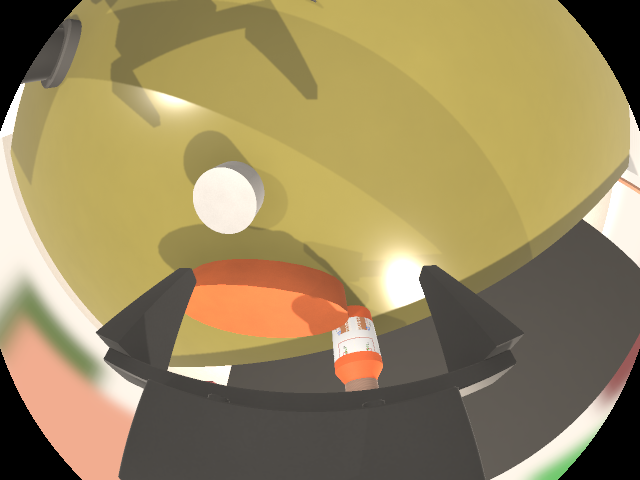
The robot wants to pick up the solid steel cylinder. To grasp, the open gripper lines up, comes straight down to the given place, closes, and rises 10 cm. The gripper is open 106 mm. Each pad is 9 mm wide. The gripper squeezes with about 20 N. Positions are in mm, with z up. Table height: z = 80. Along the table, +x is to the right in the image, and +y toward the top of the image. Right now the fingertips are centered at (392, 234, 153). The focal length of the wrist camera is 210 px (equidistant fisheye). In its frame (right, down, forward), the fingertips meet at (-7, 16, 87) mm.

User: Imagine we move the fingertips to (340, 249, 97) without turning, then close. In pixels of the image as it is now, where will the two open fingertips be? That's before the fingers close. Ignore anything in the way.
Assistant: (167, 206) and (308, 197)

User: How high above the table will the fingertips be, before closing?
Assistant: 17 mm

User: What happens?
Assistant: It's held firmly, and lifts cleanly.
